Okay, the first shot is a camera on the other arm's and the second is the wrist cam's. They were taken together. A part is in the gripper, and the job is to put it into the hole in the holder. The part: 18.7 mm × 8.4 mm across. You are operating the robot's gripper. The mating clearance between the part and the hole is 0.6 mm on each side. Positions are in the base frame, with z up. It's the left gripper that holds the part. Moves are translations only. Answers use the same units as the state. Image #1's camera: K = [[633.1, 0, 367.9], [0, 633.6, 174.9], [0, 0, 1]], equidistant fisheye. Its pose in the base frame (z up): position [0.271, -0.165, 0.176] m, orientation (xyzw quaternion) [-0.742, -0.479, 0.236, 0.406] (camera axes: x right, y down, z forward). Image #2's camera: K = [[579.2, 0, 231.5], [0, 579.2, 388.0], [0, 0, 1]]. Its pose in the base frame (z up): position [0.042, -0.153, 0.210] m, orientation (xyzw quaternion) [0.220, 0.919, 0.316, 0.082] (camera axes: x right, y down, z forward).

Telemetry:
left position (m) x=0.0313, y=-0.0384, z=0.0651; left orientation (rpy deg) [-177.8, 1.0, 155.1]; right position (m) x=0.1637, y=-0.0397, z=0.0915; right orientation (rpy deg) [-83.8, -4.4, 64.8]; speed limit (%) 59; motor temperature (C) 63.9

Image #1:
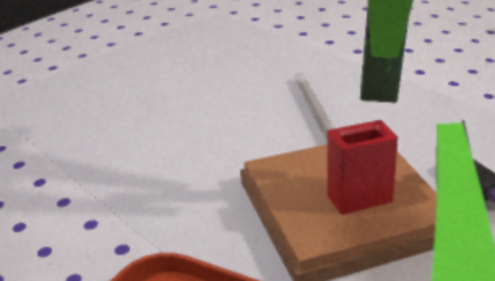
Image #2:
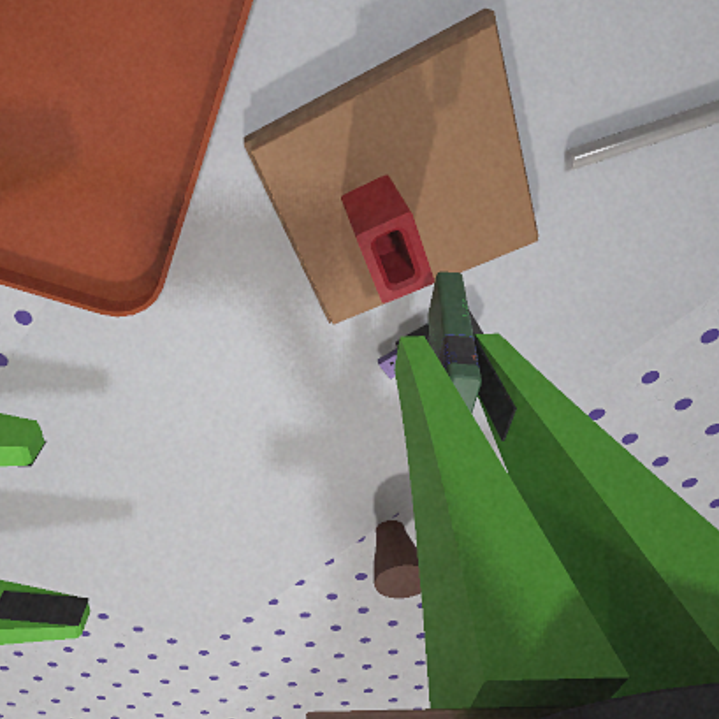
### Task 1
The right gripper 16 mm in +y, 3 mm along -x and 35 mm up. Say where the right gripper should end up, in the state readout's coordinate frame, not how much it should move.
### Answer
x=0.1607, y=-0.0237, z=0.1265
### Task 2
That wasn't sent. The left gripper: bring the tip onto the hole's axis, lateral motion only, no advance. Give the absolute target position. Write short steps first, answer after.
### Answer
Now at x=0.0313, y=-0.0384, z=0.0651
Move by x=0.0101, y=-0.0130, z=0.0000
x: 0.0313 + 0.0101 = 0.0414
y: -0.0384 - 0.0130 = -0.0514
z: 0.0651 + 0.0000 = 0.0651
Answer: x=0.0414, y=-0.0514, z=0.0651
